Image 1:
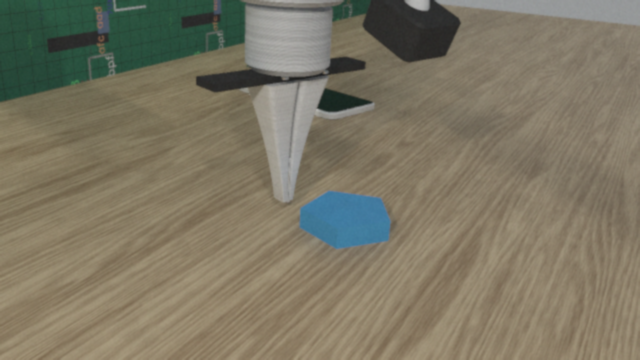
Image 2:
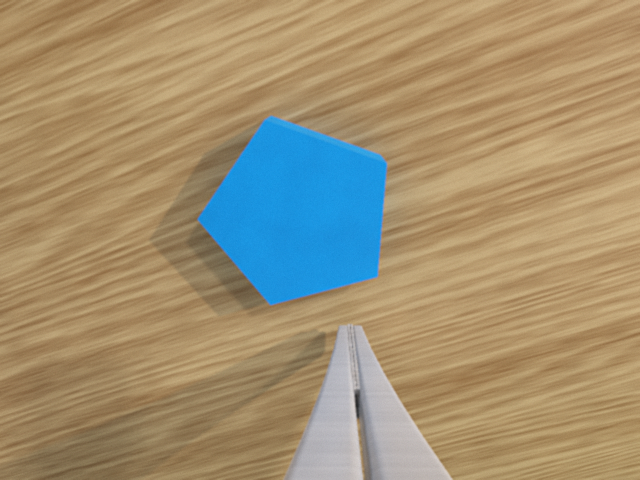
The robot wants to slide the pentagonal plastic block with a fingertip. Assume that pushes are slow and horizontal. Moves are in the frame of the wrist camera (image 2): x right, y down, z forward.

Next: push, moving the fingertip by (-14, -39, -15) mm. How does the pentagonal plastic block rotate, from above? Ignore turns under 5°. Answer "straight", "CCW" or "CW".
straight

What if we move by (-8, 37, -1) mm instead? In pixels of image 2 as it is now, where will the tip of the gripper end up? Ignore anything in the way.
(328, 437)

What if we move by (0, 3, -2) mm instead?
(349, 346)
